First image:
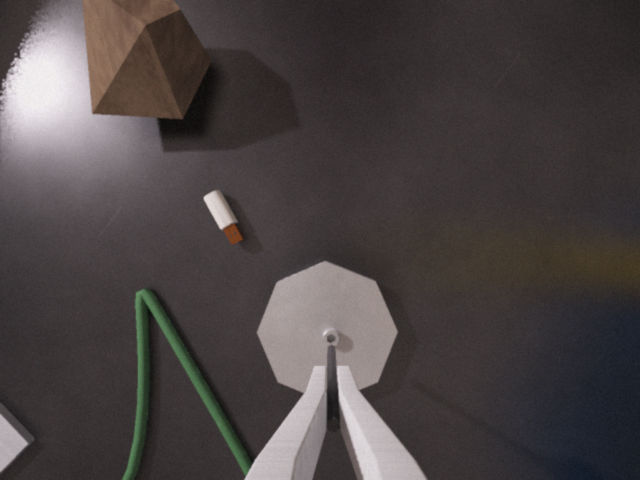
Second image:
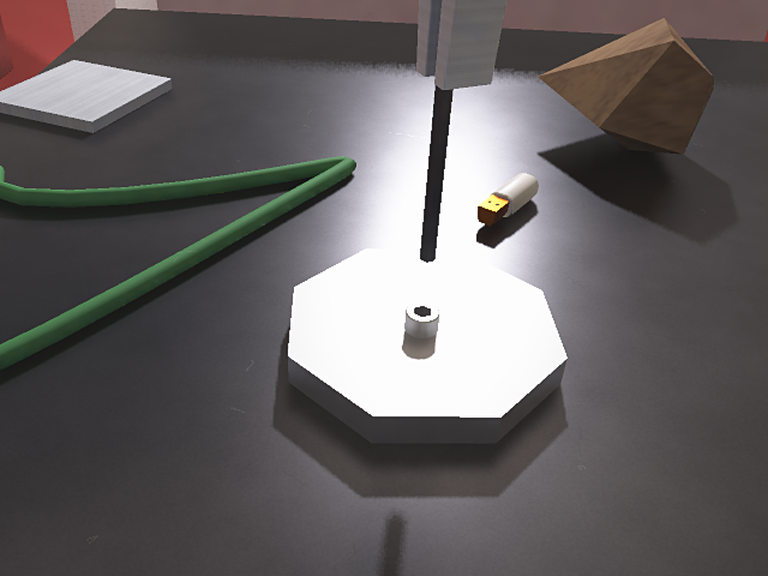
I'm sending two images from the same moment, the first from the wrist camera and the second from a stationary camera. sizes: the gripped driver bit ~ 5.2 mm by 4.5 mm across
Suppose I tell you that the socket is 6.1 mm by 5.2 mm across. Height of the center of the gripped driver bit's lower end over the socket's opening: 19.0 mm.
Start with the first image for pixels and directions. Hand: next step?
It's lined up and straight, so guide it straight in.
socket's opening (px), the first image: (331,338)
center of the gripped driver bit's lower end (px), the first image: (331,348)
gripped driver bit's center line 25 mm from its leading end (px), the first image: (331,364)
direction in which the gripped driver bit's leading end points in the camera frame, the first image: [0.04, 0.02, 1.00]
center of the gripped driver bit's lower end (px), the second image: (427,258)
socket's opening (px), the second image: (422,311)
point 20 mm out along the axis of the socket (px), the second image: (428,255)
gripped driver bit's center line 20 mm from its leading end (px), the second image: (433,196)
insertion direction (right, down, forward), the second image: [-0.05, 0.81, 0.58]
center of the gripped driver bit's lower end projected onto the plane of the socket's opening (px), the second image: (422,311)
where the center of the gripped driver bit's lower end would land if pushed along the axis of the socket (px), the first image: (331,339)
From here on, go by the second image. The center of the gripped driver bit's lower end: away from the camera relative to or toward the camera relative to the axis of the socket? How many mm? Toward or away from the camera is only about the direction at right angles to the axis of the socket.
0 mm
